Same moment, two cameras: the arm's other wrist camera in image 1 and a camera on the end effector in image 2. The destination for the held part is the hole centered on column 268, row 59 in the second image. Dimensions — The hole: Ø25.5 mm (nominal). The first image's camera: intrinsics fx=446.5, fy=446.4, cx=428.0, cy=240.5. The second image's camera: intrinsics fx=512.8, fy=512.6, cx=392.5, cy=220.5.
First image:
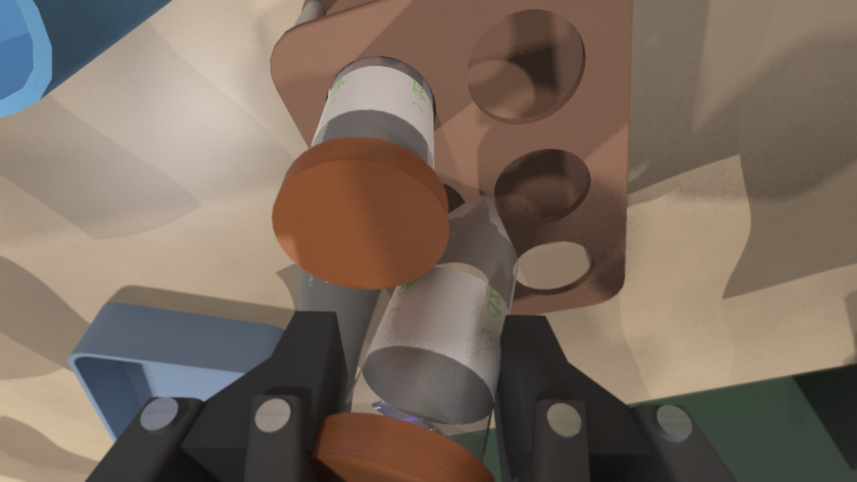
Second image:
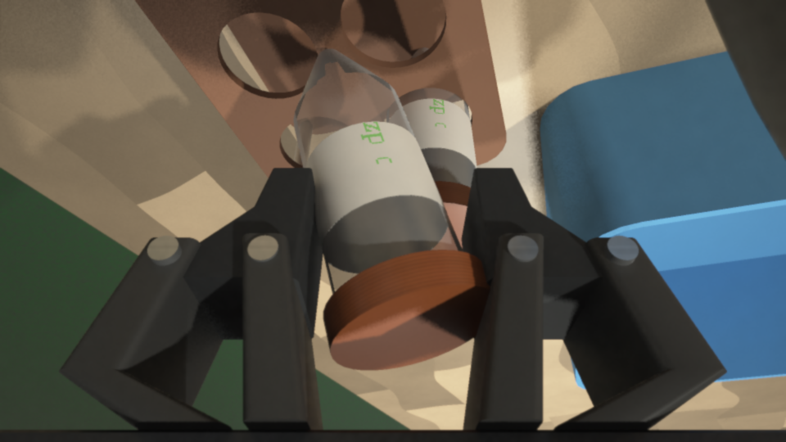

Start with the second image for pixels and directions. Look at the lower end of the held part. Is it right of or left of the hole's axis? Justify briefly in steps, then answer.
Tip at (329, 59), hole at (268, 59)
Gap along the axis ≈ 3.8 mm
Pushed straight in, it lands at (330, 50)
Its miss has a component of 58.9 px right
Scale that way ≈ 4.06 px/mm
Offset = 58.9 / 4.06 = 14.5 mm
Answer: right

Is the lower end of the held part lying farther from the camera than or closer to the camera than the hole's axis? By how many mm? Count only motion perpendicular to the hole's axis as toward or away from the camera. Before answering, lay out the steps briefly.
The second image: tip at (329, 59), hole at (268, 59)
The first image: tip at (482, 204), hole at (541, 189)
Let g be the gap along the axis, d the offset away from the second image's camera, and s the offset to the right in the second image
s ≈ 14.5 mm
In the second image it looks -4.4 mm out along the axis: 0.6 g + 0.8 d - 0.07 s = -4.4
In the first image it looks -0.7 mm out along the axis: 0.64 g - 0.58 d - 0.5 s = -0.7
Solving: g = 3.8 mm, d = -7.1 mm
Answer: closer, 7.1 mm
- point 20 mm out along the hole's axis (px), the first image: (556, 241)
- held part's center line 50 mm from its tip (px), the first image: (433, 363)
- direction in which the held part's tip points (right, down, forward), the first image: [0.27, -0.65, 0.71]
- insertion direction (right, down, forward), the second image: [0.00, -0.79, 0.61]
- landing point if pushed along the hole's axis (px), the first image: (481, 195)
